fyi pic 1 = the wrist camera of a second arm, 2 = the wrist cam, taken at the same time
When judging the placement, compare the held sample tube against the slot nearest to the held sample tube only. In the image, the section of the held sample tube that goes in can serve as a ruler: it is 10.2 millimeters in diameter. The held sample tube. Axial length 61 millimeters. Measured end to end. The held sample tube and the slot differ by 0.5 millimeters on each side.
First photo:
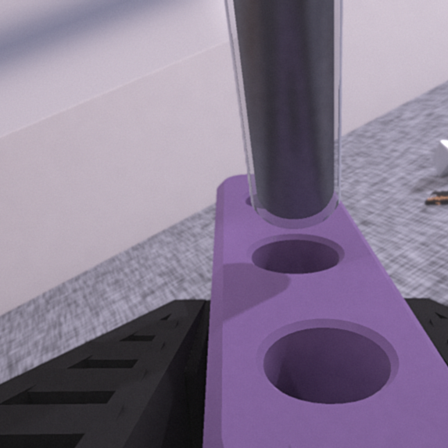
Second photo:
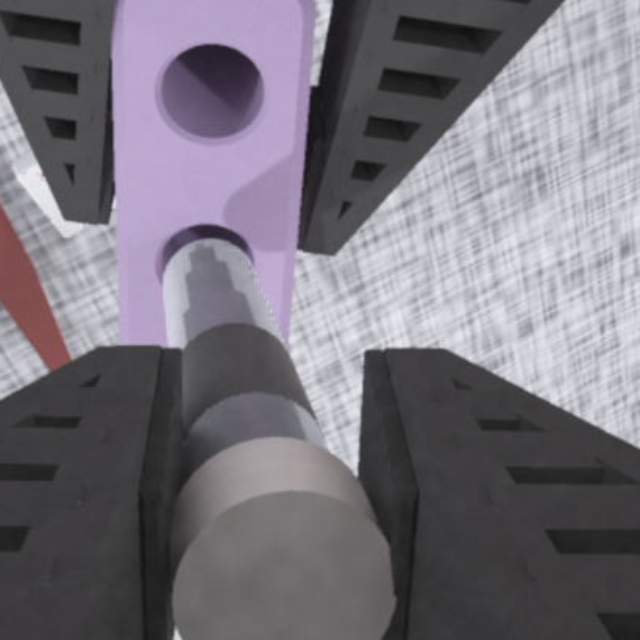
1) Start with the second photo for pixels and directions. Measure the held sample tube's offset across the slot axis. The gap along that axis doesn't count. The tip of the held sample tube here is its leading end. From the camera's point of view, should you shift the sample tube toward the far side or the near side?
The far side

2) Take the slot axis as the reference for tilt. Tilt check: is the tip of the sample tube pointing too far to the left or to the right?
left

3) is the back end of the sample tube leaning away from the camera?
no
